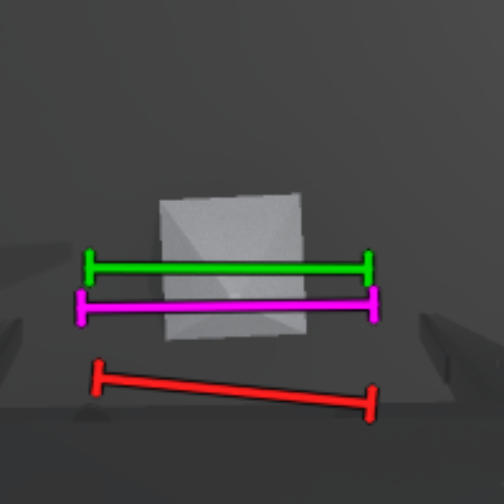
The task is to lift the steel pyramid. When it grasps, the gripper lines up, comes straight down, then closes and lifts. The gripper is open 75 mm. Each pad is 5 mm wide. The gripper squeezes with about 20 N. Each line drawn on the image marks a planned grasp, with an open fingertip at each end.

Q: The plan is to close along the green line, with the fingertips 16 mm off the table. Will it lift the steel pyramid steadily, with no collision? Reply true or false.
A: false
